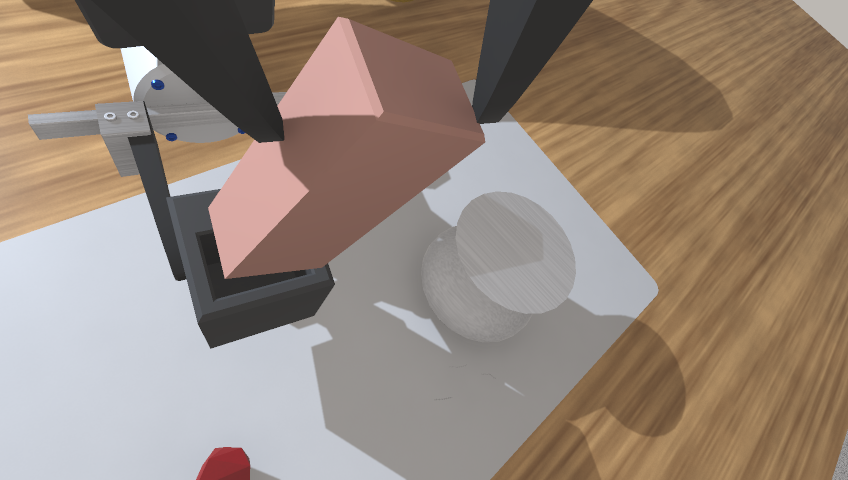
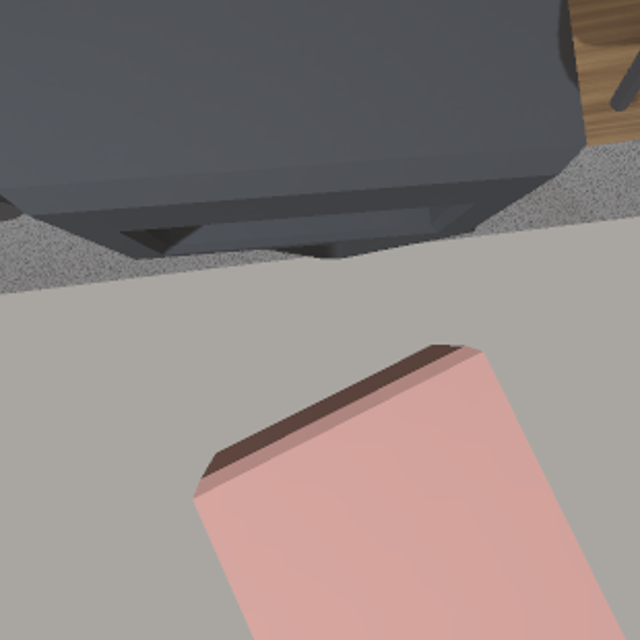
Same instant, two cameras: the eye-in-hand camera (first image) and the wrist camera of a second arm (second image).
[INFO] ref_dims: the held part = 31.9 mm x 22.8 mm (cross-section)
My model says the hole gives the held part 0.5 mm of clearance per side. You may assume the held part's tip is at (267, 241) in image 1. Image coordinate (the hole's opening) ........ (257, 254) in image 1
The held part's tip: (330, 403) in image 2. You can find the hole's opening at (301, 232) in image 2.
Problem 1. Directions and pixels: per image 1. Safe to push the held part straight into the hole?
No. Tilt the held part's rear end 19.6 deg left and 7.0 deg closer to the camera, pivoting on its tip. Move the held part 0.27 cm left and 0.22 cm farther from the camera. Then guide it straight in.
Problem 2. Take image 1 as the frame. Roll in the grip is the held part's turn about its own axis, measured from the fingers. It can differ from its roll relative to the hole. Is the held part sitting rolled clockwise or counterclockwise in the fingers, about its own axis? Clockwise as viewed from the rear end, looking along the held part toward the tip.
Counterclockwise
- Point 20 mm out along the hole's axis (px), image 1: (258, 233)
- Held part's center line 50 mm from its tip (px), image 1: (350, 156)
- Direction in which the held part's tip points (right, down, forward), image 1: [-0.65, 0.42, 0.64]
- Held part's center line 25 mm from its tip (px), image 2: (429, 616)
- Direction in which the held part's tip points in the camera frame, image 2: [-0.43, -0.89, 0.12]
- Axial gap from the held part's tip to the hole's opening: 1.92 cm
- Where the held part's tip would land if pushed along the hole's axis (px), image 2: (316, 233)
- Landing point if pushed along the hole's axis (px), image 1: (264, 260)
